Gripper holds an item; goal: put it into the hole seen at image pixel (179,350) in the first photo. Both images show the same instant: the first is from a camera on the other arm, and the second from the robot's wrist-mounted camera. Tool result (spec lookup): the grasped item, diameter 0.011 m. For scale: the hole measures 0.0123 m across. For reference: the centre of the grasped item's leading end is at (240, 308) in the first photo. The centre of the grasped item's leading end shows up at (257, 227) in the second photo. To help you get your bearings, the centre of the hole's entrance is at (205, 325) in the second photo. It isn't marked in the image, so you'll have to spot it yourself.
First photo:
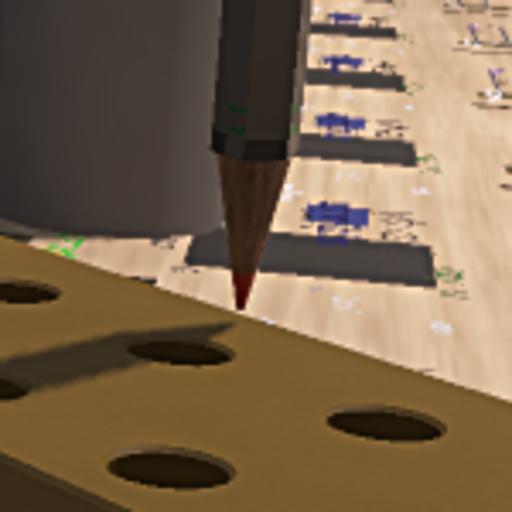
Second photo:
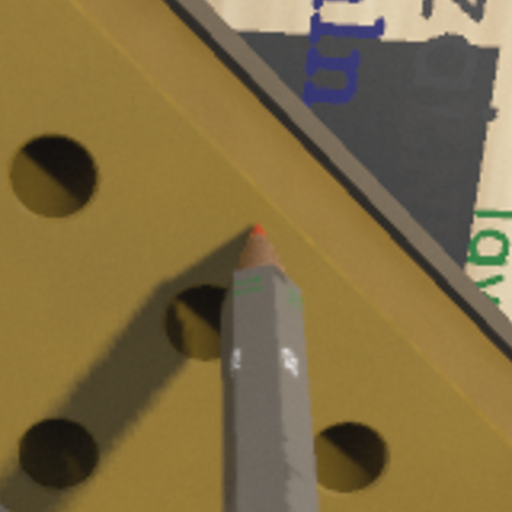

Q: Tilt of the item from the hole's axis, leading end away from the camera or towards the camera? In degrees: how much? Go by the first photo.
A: Away, 6.3°

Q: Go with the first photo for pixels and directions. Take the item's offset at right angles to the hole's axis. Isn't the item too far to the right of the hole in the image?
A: Yes

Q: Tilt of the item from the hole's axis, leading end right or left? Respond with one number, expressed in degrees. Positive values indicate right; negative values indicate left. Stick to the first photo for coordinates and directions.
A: 1.0

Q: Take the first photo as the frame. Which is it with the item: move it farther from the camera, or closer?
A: Move it closer to the camera, 16.2 mm.
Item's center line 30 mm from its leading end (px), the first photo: (261, 73)
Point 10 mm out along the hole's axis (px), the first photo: (187, 268)
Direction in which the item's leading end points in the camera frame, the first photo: [-0.01, 0.91, 0.41]
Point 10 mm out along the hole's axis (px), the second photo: (207, 353)
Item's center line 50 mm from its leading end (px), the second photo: (266, 417)
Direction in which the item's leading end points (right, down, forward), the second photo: [0.02, -0.58, 0.81]
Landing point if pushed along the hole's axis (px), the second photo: (257, 223)
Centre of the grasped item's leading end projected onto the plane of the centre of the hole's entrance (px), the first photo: (239, 322)
